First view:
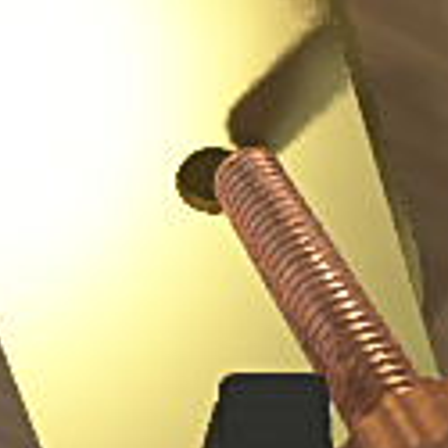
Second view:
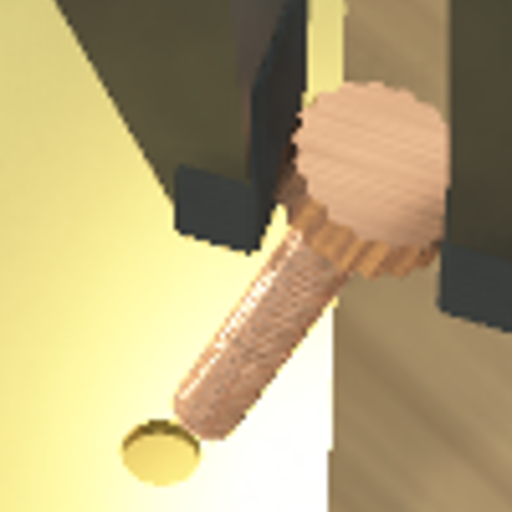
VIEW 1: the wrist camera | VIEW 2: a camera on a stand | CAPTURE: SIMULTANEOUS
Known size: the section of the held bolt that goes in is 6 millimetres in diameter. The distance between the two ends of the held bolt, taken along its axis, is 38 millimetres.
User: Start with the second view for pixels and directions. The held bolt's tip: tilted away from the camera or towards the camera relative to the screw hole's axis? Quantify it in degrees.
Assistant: away, 5 deg

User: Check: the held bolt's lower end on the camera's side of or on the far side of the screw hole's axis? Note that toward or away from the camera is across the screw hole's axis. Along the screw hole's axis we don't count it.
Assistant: far side

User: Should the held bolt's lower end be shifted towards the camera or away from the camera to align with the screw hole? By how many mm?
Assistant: towards, 1.8 mm

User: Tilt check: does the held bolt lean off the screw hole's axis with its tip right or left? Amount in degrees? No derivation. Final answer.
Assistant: left, 18 deg

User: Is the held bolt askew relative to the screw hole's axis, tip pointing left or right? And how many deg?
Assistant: left, 18 deg

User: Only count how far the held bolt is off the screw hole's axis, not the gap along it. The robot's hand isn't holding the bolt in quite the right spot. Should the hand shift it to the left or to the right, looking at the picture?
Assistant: It should shift it to the left.
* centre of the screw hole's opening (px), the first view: (214, 180)
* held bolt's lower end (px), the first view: (246, 178)
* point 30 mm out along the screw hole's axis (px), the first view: (214, 443)
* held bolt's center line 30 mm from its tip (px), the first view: (402, 433)
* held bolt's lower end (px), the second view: (205, 410)
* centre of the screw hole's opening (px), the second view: (161, 452)
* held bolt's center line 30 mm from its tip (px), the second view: (344, 219)
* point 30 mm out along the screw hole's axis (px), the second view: (178, 218)
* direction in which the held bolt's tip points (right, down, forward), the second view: [-0.32, 0.54, 0.78]
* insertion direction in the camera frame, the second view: [-0.03, 0.66, 0.75]
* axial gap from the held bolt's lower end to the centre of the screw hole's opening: 3.6 mm
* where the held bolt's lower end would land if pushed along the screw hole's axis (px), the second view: (202, 437)
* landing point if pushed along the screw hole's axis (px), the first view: (245, 153)
